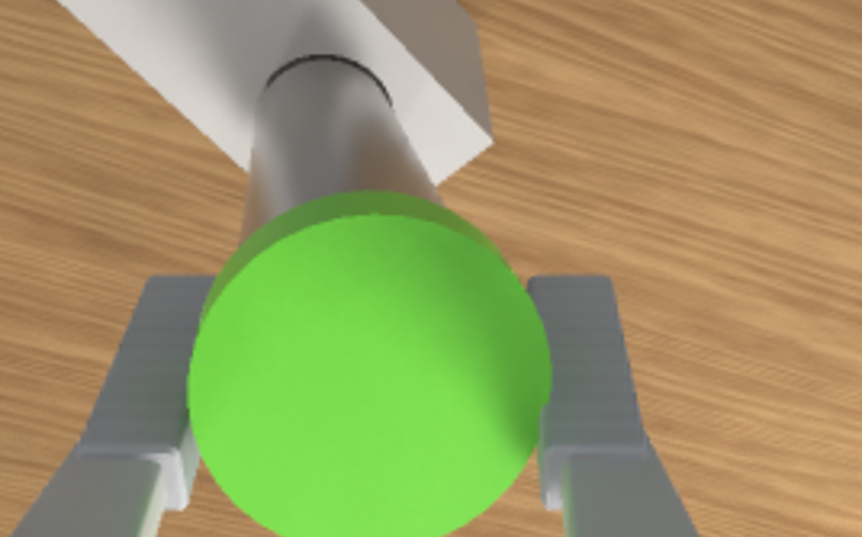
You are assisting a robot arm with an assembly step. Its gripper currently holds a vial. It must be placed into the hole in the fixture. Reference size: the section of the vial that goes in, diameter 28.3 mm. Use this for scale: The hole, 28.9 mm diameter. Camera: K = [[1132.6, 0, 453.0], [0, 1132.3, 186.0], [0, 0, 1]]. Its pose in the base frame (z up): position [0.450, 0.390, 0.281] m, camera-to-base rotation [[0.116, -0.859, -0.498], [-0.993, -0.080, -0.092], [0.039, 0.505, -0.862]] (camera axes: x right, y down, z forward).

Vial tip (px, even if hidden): (324, 126)
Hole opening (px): (325, 117)
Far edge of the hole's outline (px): (317, 175)
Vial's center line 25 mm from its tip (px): (328, 151)
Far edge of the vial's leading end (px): (317, 186)
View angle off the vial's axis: 11°
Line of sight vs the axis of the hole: 27°
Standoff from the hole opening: 0.0040 m
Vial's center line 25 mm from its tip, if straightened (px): (316, 187)
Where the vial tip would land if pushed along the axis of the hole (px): (325, 118)
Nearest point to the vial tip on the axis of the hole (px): (324, 126)
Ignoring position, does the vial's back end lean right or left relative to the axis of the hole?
Right
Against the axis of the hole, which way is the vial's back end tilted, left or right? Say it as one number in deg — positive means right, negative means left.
3
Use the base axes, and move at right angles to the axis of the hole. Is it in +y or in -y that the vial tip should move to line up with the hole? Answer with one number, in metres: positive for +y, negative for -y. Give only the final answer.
0.0000
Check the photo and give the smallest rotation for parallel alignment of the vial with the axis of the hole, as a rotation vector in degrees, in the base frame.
[-4, -17, 0]
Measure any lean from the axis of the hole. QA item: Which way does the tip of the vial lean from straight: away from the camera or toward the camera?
The tip leans 17° away from the camera.
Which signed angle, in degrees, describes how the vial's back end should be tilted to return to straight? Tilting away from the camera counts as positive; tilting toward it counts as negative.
+17°
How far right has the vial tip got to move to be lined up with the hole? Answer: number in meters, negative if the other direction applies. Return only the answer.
0.0000
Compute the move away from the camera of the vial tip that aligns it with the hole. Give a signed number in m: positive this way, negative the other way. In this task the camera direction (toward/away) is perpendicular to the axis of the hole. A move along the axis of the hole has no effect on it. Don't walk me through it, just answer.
-0.0002
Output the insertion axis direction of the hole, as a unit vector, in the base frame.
[0.00, 0.00, -1.00]
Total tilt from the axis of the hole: 18°
